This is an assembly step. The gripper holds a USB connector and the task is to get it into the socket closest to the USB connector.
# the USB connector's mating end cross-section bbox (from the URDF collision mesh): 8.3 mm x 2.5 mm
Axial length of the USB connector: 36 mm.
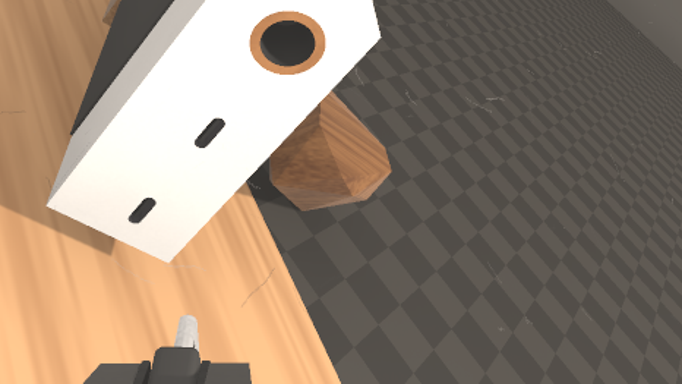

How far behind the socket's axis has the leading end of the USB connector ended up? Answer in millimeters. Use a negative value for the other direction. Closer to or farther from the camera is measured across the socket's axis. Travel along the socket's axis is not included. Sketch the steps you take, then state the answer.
Tip at [189, 333], socket at [209, 133]
Gap along the axis ≈ 42.1 mm
Pushed straight in, it lands at [212, 134]
Its miss has a component of 0.8 px away from the viewer
Scale that way ≈ 4.03 px/mm
Offset = 0.8 / 4.03 = 0.2 mm
Final answer: 0.2
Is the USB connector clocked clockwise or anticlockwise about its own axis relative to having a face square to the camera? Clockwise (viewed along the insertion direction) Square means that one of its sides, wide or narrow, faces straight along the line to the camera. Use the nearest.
anticlockwise
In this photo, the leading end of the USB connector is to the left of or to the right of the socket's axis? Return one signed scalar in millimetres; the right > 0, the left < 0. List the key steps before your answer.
Tip at [189, 333], socket at [209, 133]
Gap along the axis ≈ 42.1 mm
Pushed straight in, it lands at [212, 134]
Its miss has a component of 2.9 px to the right
Scale that way ≈ 5.21 px/mm
Offset = 2.9 / 5.21 = 0.6 mm
Final answer: 0.6
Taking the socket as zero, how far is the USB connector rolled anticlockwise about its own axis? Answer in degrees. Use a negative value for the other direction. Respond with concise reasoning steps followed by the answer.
Across its tip, its midline runs from [180, 333] to [198, 334]
Matched to the socket, that would run from [182, 329] to [197, 337]
So it's rolled about 36° anticlockwise
Final answer: 36
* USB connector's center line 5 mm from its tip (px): [183, 366]
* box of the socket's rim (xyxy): [194, 118, 225, 148]
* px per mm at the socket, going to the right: 5.2
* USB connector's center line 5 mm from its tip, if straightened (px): [185, 367]
